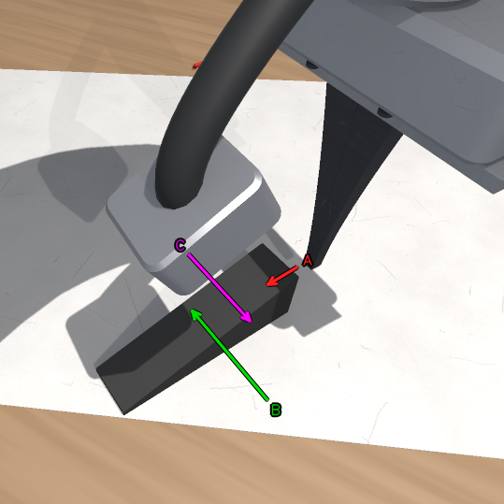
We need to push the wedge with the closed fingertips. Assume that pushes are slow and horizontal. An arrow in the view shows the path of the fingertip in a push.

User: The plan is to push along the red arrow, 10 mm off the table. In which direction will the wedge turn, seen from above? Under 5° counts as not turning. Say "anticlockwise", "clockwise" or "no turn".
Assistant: no turn
